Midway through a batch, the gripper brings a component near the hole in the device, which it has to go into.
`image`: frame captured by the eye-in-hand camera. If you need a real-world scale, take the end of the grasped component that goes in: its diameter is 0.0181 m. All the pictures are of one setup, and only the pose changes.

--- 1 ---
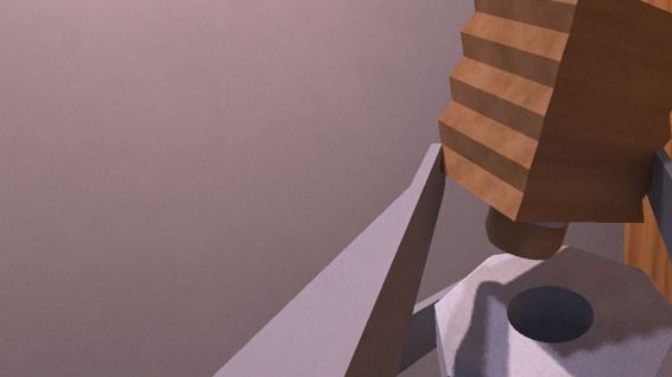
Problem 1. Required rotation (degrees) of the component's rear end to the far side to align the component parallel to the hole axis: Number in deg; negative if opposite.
-13.1
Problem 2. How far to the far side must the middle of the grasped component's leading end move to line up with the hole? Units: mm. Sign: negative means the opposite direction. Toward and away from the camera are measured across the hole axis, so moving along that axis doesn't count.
-7.0
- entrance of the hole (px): x=550, y=312
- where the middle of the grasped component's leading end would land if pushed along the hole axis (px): x=519, y=291

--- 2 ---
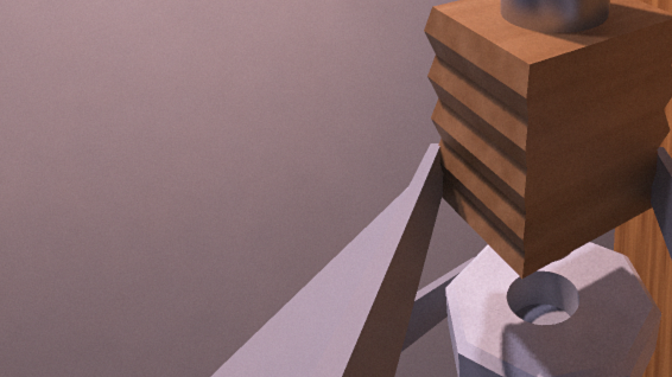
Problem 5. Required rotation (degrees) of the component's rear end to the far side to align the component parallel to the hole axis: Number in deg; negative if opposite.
2.9
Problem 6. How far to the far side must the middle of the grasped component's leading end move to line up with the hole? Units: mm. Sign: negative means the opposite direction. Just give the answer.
4.1
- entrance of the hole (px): x=543, y=296
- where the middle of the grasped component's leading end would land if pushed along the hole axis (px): x=540, y=308

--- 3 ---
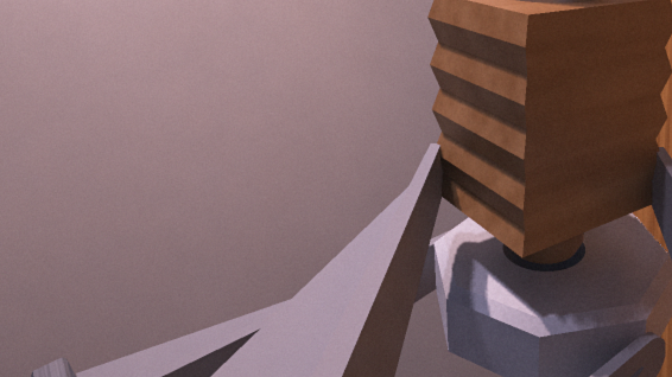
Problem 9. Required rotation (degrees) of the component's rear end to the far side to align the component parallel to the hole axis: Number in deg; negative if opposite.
0.0
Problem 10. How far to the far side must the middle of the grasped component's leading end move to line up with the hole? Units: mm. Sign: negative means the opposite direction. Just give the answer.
0.0
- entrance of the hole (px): x=544, y=247
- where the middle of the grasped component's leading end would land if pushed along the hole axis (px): x=544, y=247

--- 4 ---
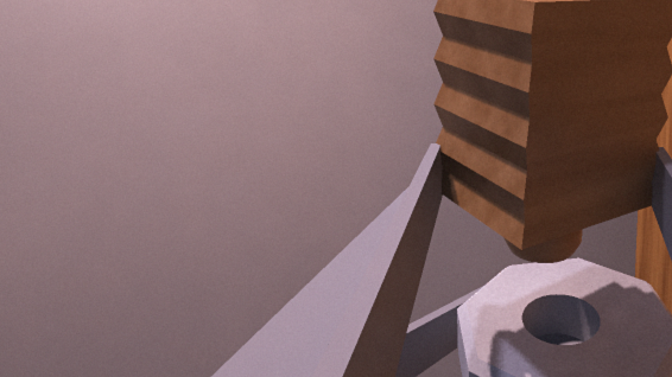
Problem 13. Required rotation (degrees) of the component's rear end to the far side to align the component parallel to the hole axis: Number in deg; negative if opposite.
-2.8
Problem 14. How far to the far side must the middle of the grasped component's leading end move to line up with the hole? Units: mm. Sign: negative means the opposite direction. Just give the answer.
2.3
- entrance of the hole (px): x=561, y=318
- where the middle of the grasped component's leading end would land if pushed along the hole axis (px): x=539, y=323

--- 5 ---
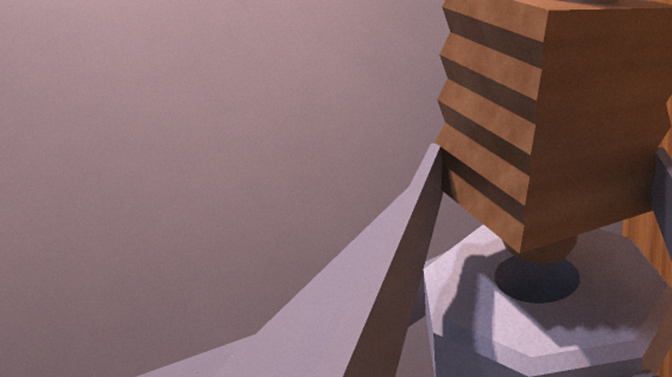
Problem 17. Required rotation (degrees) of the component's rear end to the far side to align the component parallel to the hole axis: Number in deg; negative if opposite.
-1.0
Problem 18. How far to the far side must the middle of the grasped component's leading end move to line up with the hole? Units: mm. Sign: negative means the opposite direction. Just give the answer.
-6.5
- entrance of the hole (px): x=537, y=276
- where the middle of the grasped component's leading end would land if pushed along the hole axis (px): x=536, y=259
